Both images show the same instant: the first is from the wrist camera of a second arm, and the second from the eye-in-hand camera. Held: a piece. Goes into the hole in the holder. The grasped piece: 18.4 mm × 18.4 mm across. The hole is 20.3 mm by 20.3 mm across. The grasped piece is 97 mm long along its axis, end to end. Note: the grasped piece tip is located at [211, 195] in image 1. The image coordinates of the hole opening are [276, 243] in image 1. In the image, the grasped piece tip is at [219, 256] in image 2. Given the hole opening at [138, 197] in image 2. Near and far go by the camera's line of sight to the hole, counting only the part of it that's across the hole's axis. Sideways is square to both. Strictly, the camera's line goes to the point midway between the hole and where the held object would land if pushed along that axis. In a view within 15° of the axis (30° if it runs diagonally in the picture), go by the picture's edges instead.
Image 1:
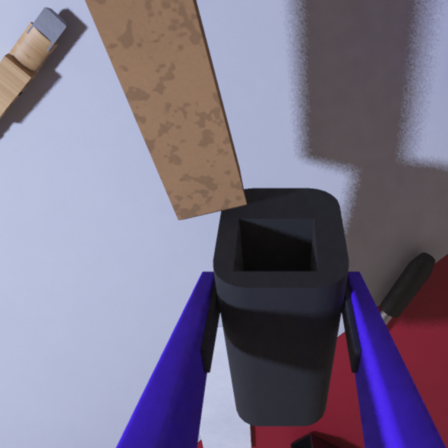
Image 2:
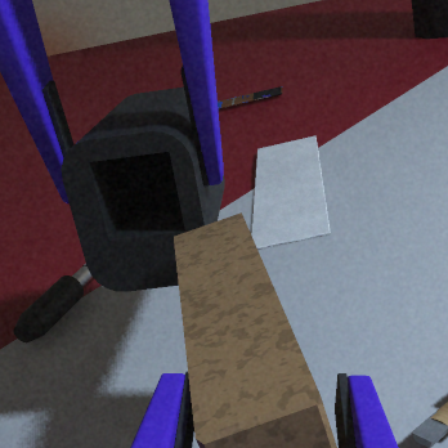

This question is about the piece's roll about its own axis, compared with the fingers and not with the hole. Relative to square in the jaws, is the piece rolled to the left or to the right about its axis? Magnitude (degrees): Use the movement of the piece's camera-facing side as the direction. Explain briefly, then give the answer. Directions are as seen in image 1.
Across its tip, its midline runs from [182, 201] to [240, 188]
Square in the fingers, that would run from [183, 196] to [240, 193]
So it's rolled about 18° to the right
So: Right, 18°
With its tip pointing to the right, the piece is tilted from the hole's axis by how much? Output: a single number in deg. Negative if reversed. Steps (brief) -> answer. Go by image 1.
Tip at [211, 195]
30 mm back along its center line: [175, 87]
If it were straight, that would be at [195, 84]
The difference has a component of 20.6 px to the left
At about 4.46 px/mm, that's 20.6 / 4.46 = 4.6 mm
Its rear end leans asin(4.6 / 30) = 9° that way, so its tip points to the right
So: 9
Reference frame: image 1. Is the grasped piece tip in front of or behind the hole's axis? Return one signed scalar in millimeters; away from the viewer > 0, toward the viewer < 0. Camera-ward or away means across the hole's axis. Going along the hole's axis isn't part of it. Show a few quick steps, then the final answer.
Image 1: tip at [211, 195], hole at [276, 243]
Image 2: tip at [219, 256], hole at [138, 197]
Let g be the gap along the axis, d the offset away from image 1's camera, and s the offset to the right in image 1
s ≈ -16.0 mm
In image 1 it looks 13.5 mm out along the axis: 0.75 g + 0.66 d + 0.07 s = 13.5
In image 2 it looks 24.8 mm across the axis (right is positive): 0.74 d - 0.67 s = 24.8
Solving: g = 2.7 mm, d = 19.0 mm
So: 19.0
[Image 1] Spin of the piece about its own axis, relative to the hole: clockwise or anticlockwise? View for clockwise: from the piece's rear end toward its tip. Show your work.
Across its tip, its midline runs from [182, 201] to [240, 188]
Matched to the hole, that would run from [182, 198] to [240, 191]
So it's rolled about 10° anticlockwise
So: Anticlockwise
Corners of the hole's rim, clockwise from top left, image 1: [239, 218], [313, 218], [318, 271], [233, 271]
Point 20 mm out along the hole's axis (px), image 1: [275, 174]
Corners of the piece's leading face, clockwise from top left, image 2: [177, 237], [239, 215], [258, 274], [200, 295]
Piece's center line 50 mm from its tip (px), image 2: [241, 335]
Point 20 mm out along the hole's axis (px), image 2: [124, 222]
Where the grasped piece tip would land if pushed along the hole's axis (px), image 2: [219, 252]
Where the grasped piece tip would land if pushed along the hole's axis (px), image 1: [212, 203]
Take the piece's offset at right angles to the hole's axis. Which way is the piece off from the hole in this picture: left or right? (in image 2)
right
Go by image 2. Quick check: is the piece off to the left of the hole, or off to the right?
It's off to the right.
